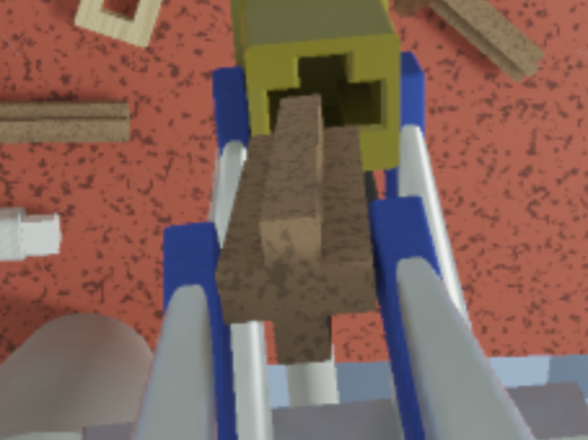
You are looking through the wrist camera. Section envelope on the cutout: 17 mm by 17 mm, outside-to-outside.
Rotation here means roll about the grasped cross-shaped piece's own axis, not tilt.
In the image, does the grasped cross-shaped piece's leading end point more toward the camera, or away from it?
away
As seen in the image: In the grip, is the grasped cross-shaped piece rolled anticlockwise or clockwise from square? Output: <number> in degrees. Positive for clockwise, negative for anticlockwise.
0
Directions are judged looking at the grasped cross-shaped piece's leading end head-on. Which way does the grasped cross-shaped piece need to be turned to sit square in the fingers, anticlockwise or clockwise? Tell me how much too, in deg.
0 degrees
